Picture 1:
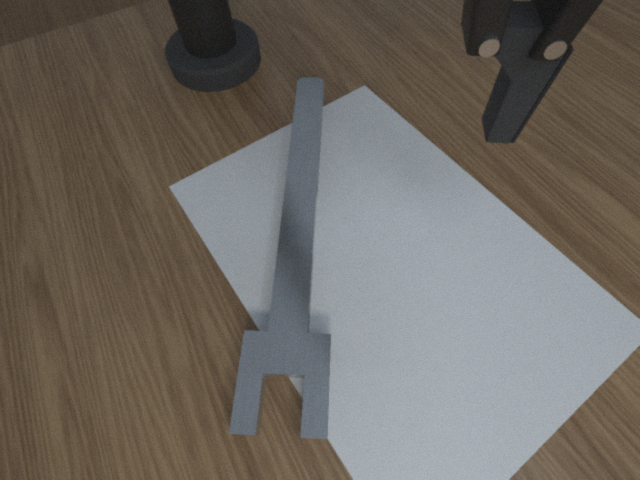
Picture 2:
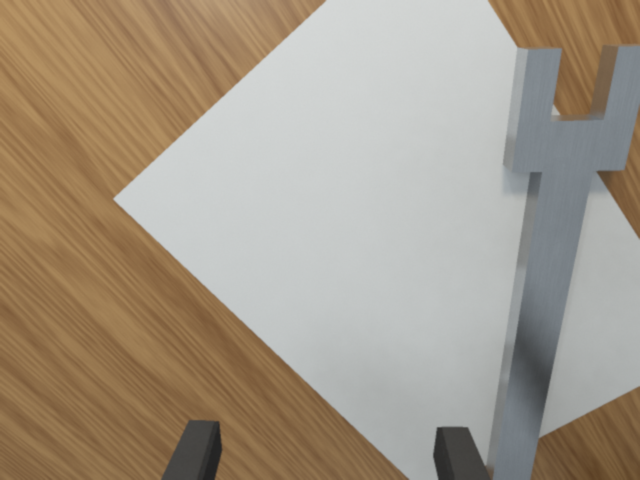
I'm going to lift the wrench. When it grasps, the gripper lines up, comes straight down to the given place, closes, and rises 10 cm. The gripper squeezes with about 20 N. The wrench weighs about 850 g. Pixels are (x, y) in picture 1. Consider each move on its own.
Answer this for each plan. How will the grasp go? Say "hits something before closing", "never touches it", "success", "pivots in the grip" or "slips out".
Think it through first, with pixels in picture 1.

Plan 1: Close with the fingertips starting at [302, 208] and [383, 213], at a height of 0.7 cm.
Way in: a finger hits the wrench at [302, 197].
Answer: hits something before closing

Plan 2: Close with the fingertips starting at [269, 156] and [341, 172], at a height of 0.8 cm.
Way in: clear.
The fingers overlap it by 0.6 cm from their tips.
Width at the pads: 2.6 cm
Once gripped, the pads press on it about 15° from head-on.
Weight: about 850 g
Center of mass: [298, 230], 6.1 cm horizontally from the middle of where it's gripped
That's more twist than the pads can resist.
Answer: pivots in the grip
